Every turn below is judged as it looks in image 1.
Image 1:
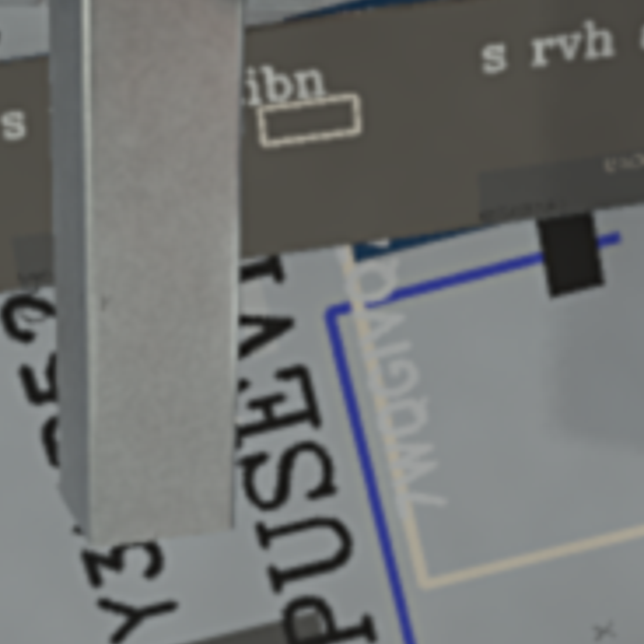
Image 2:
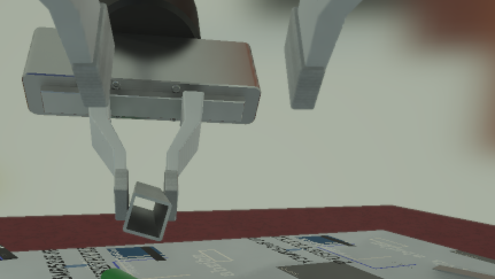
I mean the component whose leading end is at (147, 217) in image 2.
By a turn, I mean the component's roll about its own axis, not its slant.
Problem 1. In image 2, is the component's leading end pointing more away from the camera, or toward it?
Toward

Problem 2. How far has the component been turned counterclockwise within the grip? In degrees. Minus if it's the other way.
16

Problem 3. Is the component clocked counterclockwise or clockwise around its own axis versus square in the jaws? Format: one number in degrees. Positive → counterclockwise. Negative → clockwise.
16
